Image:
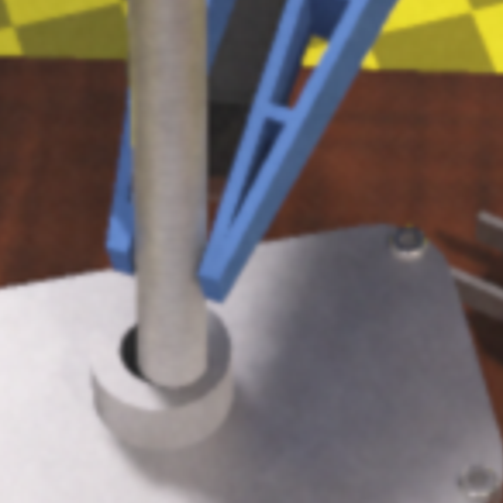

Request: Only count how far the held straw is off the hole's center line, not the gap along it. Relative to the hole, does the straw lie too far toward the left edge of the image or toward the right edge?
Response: It lies too far toward the right edge.

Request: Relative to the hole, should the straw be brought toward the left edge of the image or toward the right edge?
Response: It should be brought toward the left edge.

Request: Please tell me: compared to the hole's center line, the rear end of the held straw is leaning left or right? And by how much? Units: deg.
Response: 1 deg right

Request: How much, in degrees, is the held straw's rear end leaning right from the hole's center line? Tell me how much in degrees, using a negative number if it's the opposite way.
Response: 1

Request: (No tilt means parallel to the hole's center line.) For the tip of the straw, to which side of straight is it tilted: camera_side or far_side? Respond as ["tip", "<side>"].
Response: ["tip", "camera_side"]

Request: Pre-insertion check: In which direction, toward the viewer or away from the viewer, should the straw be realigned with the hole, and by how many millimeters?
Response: Away from the viewer, 2.5 mm

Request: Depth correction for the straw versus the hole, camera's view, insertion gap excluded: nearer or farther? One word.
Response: farther

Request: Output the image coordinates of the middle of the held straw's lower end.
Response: (172, 360)

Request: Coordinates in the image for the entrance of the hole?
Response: (160, 350)

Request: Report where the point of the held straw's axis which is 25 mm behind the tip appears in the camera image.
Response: (170, 249)

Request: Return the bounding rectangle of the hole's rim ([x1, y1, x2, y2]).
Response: [119, 316, 201, 384]

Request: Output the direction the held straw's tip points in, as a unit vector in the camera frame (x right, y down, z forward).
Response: [-0.02, 0.55, 0.84]

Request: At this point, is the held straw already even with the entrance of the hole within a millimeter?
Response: yes

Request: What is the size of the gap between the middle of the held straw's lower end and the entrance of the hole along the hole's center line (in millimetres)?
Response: 0.9

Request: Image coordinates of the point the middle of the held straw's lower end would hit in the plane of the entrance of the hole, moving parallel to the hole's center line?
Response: (172, 363)
